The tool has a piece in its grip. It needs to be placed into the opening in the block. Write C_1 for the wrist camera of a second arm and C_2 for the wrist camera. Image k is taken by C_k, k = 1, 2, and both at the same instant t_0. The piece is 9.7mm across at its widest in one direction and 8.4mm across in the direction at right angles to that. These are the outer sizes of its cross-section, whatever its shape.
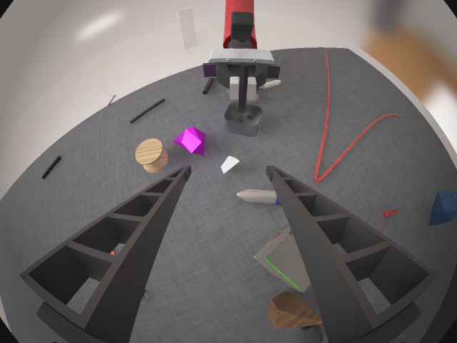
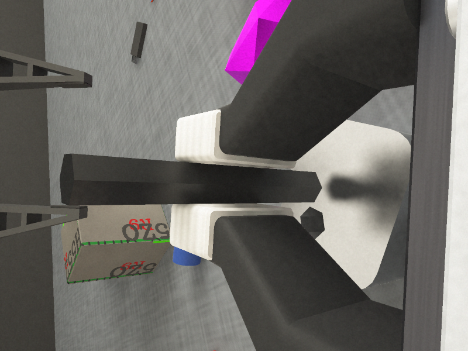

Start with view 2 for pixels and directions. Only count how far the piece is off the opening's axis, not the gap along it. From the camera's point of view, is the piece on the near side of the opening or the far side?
The near side.
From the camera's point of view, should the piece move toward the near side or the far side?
Toward the far side.
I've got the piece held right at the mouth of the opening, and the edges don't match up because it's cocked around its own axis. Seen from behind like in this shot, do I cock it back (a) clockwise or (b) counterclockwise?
a
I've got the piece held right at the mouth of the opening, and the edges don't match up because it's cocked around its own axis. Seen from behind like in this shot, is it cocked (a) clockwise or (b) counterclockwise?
b
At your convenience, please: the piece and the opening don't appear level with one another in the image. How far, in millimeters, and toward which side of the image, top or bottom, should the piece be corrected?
Toward the bottom, 11 mm
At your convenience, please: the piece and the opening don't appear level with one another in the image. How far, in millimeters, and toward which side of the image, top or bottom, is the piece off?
Toward the top, 11 mm
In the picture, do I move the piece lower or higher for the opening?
Move it lower in the picture.
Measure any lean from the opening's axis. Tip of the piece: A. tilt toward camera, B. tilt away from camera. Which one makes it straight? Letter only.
A
